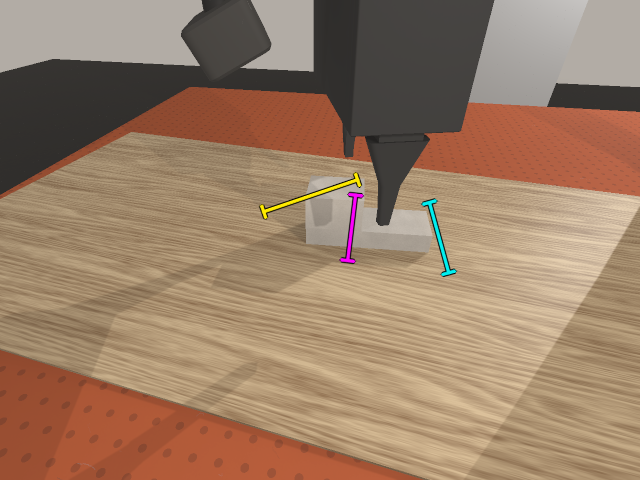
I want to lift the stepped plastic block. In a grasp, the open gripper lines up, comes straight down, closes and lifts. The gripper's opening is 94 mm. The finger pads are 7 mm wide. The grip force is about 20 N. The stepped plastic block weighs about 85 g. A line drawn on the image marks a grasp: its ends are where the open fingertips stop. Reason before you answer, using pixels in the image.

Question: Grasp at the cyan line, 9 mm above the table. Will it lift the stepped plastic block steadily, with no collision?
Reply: Open fingertips: (448, 272) and (429, 202)
Way in: clear.
Between the pads: nothing. They close 4 mm to the side of it.
Answer: No
